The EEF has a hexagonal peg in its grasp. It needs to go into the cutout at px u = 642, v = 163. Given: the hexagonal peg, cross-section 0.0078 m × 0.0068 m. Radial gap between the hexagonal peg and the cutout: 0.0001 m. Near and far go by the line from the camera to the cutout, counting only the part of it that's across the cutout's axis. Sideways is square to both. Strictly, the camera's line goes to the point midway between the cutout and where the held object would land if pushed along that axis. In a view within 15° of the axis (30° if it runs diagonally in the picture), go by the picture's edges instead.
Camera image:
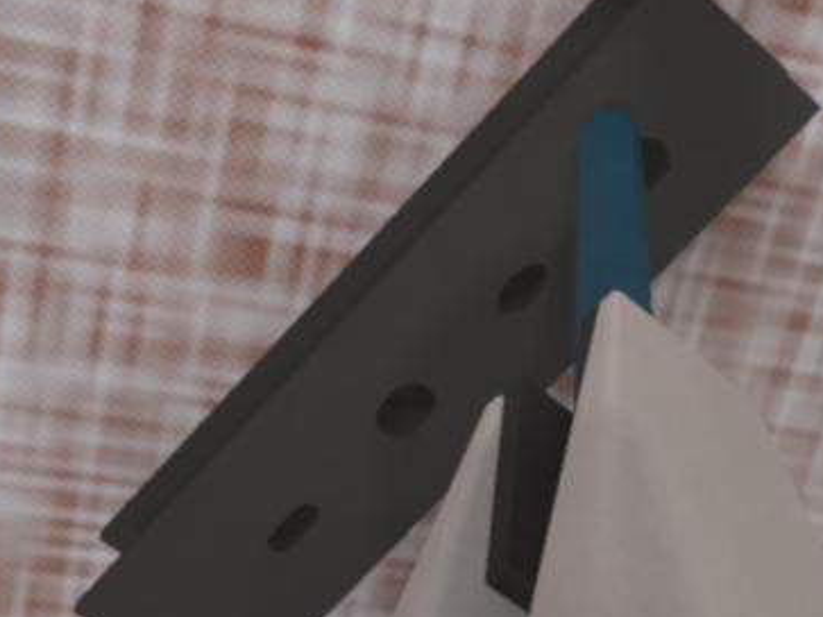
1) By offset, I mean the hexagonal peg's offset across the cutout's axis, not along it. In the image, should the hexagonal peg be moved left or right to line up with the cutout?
Right

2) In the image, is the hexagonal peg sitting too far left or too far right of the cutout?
Left

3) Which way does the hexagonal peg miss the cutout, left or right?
left

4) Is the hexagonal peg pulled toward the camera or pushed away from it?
pulled

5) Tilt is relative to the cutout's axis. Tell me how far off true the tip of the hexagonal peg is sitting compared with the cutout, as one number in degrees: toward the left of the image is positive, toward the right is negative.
-9°

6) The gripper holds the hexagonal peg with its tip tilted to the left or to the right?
The tip is tilted to the right.

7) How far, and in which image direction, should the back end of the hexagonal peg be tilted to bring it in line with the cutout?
9° to the right

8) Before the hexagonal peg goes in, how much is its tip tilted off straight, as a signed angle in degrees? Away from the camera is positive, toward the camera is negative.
-2°

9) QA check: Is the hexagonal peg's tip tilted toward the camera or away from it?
The tip is tilted 2° toward the camera.

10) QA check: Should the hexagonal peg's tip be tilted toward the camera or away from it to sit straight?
The tip should be tilted 2° away from the camera.
